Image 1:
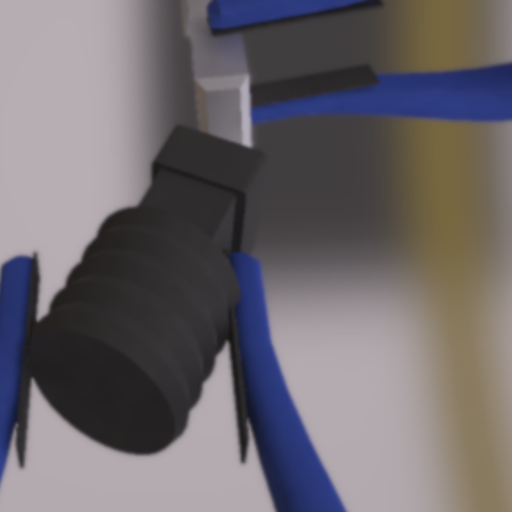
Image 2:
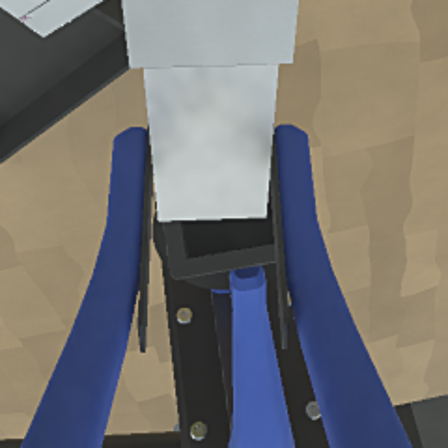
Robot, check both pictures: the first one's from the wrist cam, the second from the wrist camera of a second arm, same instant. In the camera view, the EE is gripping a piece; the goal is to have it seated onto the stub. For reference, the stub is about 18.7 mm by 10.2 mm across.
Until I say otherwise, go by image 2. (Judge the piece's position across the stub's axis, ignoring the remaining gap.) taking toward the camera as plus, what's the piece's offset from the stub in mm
-3 mm

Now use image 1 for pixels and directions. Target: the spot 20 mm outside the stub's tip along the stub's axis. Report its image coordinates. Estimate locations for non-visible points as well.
(233, 190)

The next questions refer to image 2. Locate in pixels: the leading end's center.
(231, 221)

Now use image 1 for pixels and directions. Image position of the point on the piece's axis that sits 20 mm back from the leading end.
(173, 265)

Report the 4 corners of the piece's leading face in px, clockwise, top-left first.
(175, 121), (268, 151), (256, 245), (173, 216)

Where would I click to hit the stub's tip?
(224, 120)

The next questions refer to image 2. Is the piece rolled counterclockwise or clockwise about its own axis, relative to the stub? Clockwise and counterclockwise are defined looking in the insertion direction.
Clockwise

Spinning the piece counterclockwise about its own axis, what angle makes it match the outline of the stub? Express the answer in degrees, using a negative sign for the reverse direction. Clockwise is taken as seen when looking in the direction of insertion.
7

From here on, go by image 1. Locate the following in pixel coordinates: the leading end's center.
(217, 186)

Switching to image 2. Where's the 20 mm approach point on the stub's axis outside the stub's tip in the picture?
(212, 249)

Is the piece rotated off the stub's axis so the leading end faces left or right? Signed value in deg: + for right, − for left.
-2

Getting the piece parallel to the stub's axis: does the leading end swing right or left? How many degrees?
2° right

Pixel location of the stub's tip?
(211, 198)

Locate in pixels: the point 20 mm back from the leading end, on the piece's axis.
(233, 223)

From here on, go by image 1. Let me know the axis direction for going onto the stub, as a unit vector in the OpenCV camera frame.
[-0.02, -0.64, 0.77]

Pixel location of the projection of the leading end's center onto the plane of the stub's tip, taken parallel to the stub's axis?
(212, 137)

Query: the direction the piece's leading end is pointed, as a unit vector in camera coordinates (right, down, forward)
[0.42, -0.64, 0.64]

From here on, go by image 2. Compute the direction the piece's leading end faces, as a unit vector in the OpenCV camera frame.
[-0.01, -0.24, -0.97]

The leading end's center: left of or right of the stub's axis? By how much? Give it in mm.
4 mm right

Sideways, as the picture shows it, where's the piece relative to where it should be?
Too far right

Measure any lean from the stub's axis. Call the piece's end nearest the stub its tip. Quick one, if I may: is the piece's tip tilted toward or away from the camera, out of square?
Toward

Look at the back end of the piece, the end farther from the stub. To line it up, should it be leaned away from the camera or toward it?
Toward it

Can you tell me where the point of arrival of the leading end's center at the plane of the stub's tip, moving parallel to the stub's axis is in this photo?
(232, 183)
